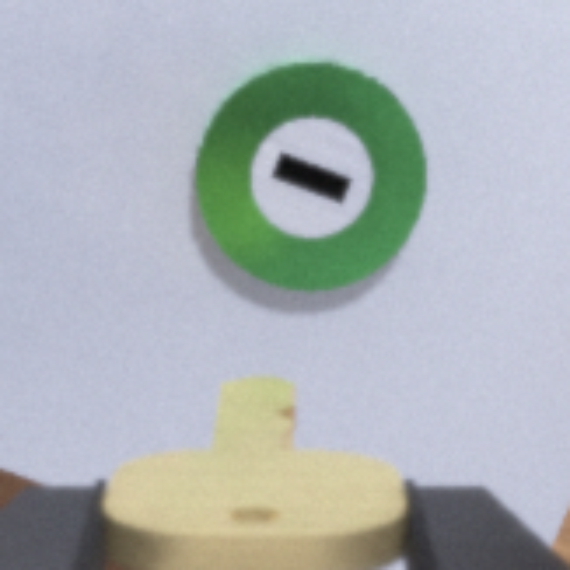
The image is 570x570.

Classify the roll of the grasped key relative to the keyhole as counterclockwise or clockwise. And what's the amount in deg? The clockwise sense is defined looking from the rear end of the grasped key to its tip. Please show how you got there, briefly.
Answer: Across its tip, its midline runs from [251, 388] to [275, 388]
Matched to the keyhole, that would run from [251, 384] to [274, 392]
So it's rolled about 21° counterclockwise
Answer: Counterclockwise, 21°

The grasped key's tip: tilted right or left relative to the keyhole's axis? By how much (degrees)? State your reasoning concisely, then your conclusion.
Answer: Tip at [263, 388]
50 mm back along its center line: [253, 540]
If it were straight, that would be at [280, 550]
The difference has a component of 26.6 px left
At about 12.79 px/mm, that's 26.6 / 12.79 = 2.1 mm
Its rear end leans asin(2.1 / 50) = 2° that way, so its tip points right
Answer: Right, 2°

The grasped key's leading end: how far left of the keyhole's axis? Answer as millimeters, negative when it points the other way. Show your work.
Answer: Tip at [263, 388], keyhole at [311, 177]
Gap along the axis ≈ 35.9 mm
Pushed straight in, it lands at [255, 313]
Its miss has a component of 56.0 px left
Scale that way ≈ 8.3 px/mm
Offset = 56.0 / 8.3 = 6.7 mm
Answer: 6.7

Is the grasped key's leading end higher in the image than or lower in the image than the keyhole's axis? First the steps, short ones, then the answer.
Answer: Tip at [263, 388], keyhole at [311, 177]
Gap along the axis ≈ 35.9 mm
Pushed straight in, it lands at [255, 313]
Its miss has a component of 135.2 px down in the image
Scale that way ≈ 8.17 px/mm
Offset = 135.2 / 8.17 = 16.5 mm
Answer: Lower
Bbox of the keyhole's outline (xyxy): [270, 151, 352, 204]
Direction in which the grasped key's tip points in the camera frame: [0.02, -0.16, 0.99]
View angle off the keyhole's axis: 9°
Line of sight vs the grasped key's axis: 14°
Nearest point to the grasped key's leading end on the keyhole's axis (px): [329, 230]
